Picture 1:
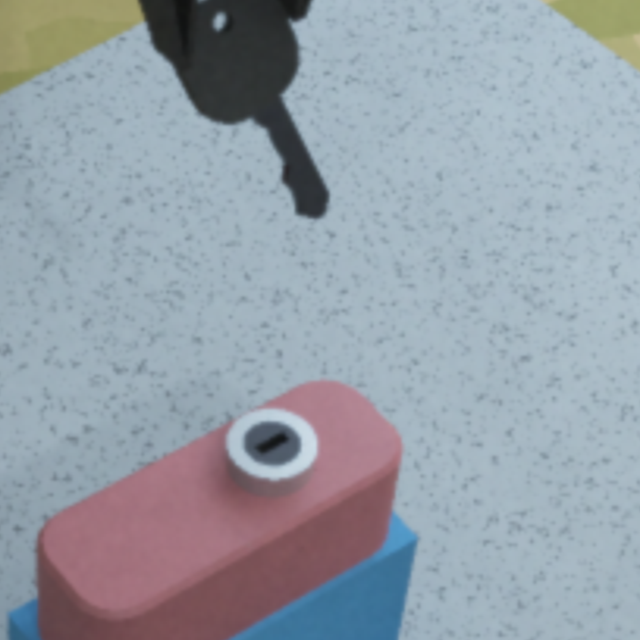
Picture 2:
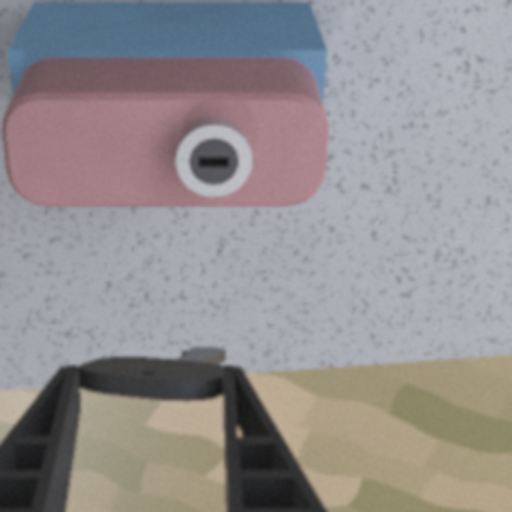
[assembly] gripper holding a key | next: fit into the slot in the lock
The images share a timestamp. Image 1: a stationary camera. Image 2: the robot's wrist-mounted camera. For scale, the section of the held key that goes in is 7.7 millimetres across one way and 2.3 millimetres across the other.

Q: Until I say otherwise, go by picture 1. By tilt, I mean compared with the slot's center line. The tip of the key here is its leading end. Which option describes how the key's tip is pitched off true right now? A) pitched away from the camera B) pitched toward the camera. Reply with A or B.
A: B
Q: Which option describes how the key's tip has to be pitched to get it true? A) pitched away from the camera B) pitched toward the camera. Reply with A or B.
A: A
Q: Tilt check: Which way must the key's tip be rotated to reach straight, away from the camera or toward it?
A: The tip must be rotated 11° away from the camera.
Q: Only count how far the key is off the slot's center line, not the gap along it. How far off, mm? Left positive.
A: -4.5 mm
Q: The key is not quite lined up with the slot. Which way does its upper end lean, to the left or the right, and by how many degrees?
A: To the left, 29°
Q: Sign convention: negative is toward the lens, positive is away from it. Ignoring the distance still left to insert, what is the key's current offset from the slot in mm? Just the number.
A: -7.1
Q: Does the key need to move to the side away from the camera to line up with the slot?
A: Yes
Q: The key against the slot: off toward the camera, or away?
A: toward the camera
